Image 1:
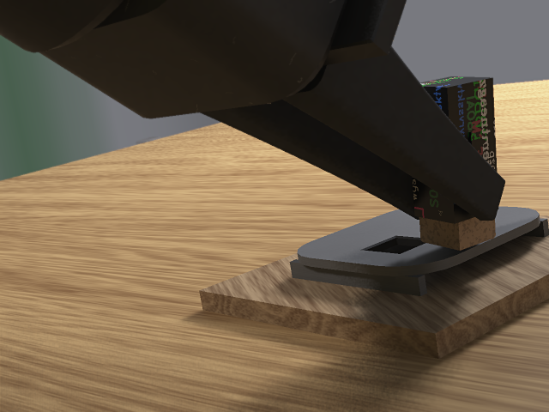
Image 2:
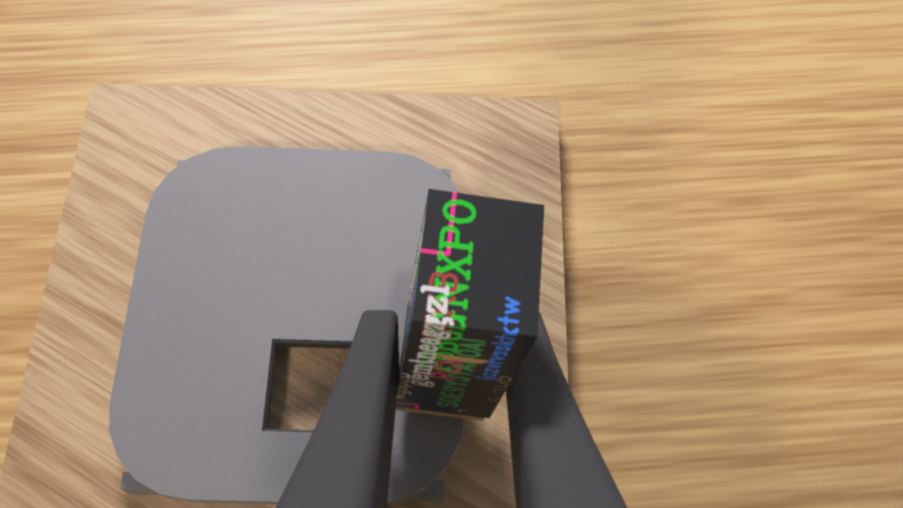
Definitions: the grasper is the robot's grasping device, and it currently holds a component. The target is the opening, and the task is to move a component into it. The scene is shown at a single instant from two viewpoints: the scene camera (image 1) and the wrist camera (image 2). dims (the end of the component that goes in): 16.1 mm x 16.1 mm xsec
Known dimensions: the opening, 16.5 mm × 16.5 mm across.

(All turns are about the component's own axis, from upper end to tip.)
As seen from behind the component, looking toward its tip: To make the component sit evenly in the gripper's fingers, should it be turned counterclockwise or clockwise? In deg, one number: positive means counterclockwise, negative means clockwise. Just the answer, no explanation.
5
